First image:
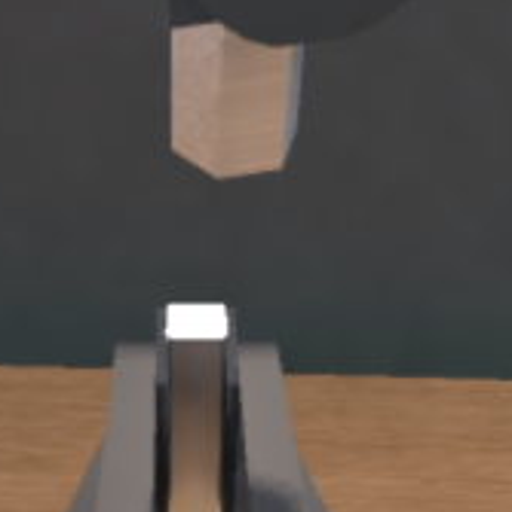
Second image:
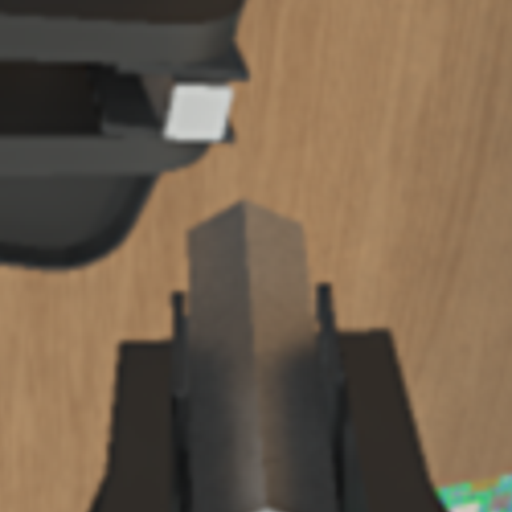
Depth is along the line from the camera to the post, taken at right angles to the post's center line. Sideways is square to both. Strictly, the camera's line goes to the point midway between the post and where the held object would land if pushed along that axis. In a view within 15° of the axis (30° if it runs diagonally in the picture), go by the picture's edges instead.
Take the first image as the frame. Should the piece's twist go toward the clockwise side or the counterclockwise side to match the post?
clockwise
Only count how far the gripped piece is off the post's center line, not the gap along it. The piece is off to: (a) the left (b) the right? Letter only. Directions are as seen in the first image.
b
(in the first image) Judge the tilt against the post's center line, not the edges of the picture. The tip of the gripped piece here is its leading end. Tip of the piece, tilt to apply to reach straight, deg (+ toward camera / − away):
13°
